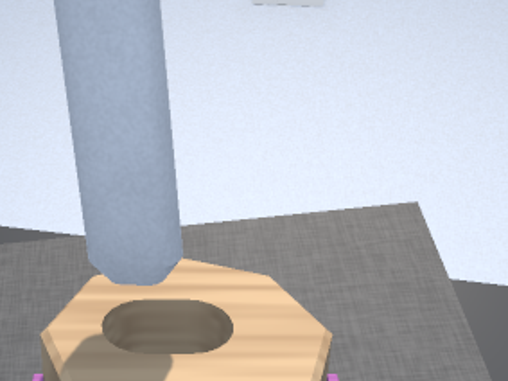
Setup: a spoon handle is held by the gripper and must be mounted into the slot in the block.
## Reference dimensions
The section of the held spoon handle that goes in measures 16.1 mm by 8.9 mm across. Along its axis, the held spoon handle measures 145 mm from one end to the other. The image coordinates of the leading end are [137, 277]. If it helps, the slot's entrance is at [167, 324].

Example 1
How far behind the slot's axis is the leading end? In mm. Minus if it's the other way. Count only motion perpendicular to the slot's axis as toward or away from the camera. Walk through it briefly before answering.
Leading end at [137, 277], slot at [167, 324]
Gap along the axis ≈ 9.6 mm
Pushed straight in, it lands at [137, 325]
Its miss has a component of 0.4 px toward the viewer
Scale that way ≈ 3.47 px/mm
Offset = 0.4 / 3.47 = 0.1 mm
Final answer: -0.1
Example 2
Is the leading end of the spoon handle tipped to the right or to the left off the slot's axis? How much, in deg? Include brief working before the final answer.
Leading end at [137, 277]
30 mm back along its center line: [118, 103]
If it were straight, that would be at [137, 106]
The difference has a component of 19.5 px to the left
At about 6.51 px/mm, that's 19.5 / 6.51 = 3.0 mm
Its tail end leans asin(3.0 / 30) = 6° that way, so its leading end points to the right
Final answer: Right, 6°
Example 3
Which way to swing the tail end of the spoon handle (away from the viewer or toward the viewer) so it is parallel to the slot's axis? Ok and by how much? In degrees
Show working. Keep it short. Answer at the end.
If it were straight, the spoon handle would be seen about 58° from end-on
It's seen about 63° from end-on
Its tail end leans 63 - 58 = 5° away from the viewer, so its leading end points toward the viewer
Final answer: Toward, 5°
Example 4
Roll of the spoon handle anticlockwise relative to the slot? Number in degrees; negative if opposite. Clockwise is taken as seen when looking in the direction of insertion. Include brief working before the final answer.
Across its leading end, its midline runs from [110, 276] to [165, 278]
Matched to the slot, that would run from [109, 279] to [165, 274]
So it's rolled about 15° clockwise
Final answer: -15
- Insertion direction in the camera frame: [0.00, 0.93, 0.37]
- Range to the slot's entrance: 12.4 cm
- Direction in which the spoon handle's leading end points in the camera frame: [0.10, 0.95, 0.30]
